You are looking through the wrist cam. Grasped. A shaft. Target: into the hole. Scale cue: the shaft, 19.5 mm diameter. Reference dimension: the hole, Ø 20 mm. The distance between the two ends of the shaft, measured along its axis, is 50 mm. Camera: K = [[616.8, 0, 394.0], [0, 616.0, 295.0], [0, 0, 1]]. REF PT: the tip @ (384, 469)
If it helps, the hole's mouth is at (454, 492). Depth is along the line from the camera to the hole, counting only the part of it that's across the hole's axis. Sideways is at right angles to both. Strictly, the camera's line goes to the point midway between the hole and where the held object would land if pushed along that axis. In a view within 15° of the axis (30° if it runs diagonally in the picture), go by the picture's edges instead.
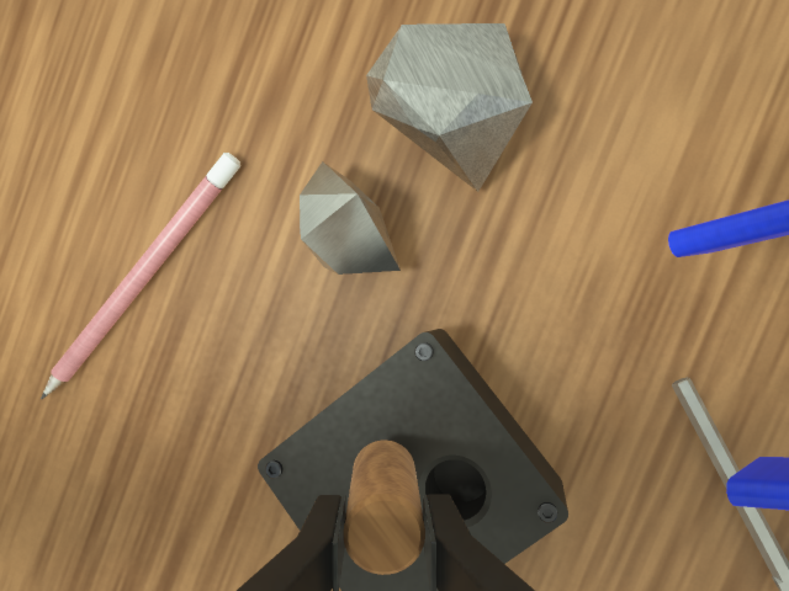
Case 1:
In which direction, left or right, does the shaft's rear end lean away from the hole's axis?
right
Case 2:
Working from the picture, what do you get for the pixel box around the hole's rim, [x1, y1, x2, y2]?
[424, 461, 485, 523]
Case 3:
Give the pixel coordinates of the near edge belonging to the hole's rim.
(470, 466)
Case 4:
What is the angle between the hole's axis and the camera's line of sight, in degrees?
17.9°
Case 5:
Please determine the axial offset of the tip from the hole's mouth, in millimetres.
9.2 mm
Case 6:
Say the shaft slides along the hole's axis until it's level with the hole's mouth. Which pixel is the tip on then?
(390, 462)
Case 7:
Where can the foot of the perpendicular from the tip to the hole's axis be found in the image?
(451, 500)
